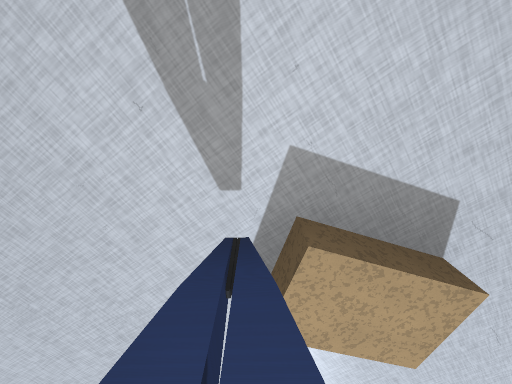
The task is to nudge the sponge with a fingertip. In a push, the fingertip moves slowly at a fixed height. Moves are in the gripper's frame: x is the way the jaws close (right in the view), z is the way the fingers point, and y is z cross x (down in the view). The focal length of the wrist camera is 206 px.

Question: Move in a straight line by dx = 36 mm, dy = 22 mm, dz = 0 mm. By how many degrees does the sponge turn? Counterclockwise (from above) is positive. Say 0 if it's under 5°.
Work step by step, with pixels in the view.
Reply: The push goes from (237, 240) to (306, 273).
In the view, it goes mostly right.
The center of mass is at (358, 295).
The push's line passes through the center of mass.
Pushing right, through the center of mass, slides it with almost no turn.
Answer: 0
